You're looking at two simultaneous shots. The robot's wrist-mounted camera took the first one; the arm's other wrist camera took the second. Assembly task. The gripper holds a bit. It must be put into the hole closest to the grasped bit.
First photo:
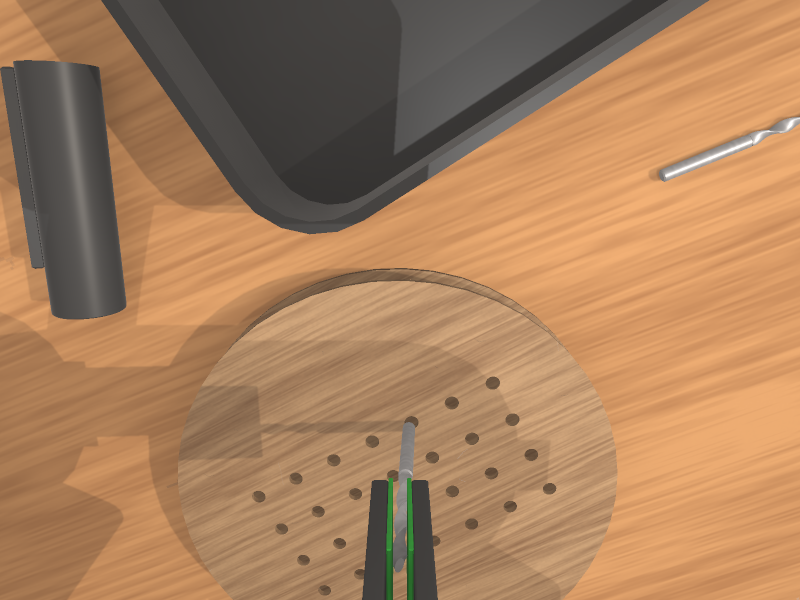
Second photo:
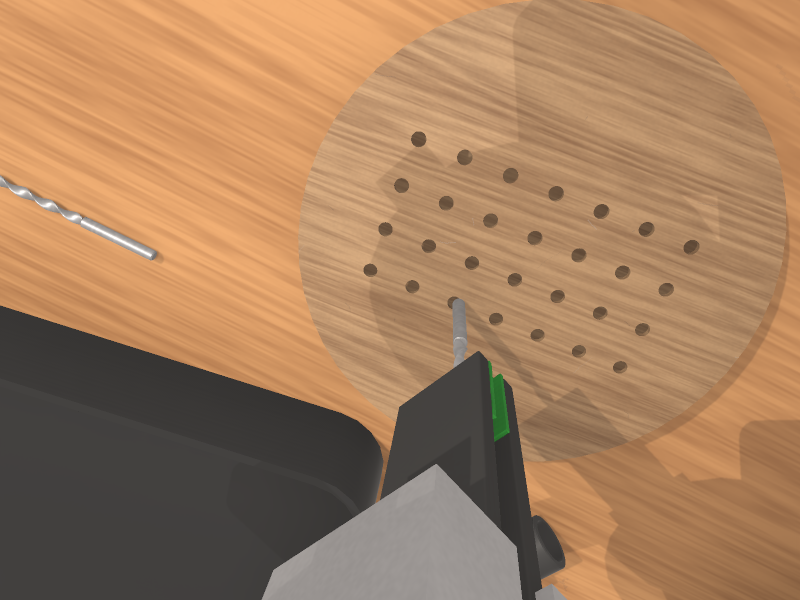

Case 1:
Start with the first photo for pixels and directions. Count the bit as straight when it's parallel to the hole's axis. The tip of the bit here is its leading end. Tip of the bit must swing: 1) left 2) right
1

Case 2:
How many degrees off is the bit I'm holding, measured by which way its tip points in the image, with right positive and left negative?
3°

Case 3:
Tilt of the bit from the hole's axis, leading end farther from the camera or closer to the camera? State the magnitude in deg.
0 degrees

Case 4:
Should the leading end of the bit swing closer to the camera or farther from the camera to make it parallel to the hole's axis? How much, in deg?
0 degrees

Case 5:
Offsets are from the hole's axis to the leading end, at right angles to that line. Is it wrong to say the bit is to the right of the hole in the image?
Yes

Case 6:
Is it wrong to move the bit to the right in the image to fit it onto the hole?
No

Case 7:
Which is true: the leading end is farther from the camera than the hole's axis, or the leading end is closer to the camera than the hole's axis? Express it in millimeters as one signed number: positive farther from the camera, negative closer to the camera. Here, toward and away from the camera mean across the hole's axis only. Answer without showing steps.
+1

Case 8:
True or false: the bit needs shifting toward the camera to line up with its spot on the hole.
True
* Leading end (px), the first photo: (409, 427)
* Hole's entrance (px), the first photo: (411, 422)
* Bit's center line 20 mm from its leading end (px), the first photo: (405, 471)
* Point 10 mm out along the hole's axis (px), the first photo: (412, 442)
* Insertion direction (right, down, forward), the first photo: [0.00, -0.28, 0.96]
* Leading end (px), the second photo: (458, 303)
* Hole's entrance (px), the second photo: (454, 303)
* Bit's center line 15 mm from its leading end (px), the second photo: (459, 329)
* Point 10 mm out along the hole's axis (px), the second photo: (453, 317)
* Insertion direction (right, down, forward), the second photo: [0.11, -0.35, 0.93]
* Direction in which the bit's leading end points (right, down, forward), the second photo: [0.08, -0.39, 0.92]
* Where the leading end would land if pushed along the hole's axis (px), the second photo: (458, 302)
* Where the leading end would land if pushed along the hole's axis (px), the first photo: (408, 425)
